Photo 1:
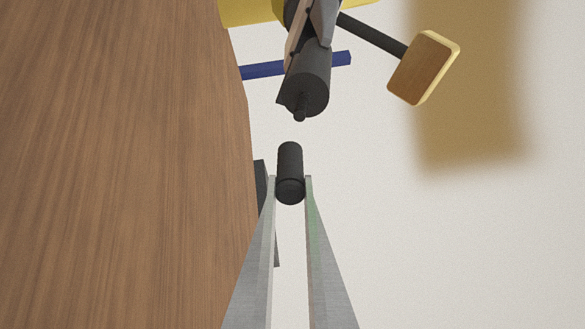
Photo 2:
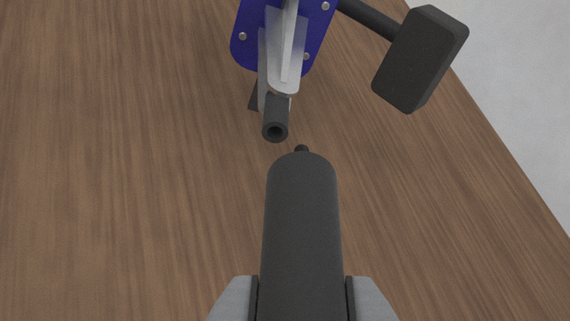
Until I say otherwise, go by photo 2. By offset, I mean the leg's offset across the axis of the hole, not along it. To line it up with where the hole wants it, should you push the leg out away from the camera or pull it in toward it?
Push out

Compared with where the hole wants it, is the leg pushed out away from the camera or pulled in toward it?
Pulled in

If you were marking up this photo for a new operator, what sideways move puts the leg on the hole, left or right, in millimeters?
Left, 10.9 mm

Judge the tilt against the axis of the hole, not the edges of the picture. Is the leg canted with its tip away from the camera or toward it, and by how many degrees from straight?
Tip away from the camera, 9°
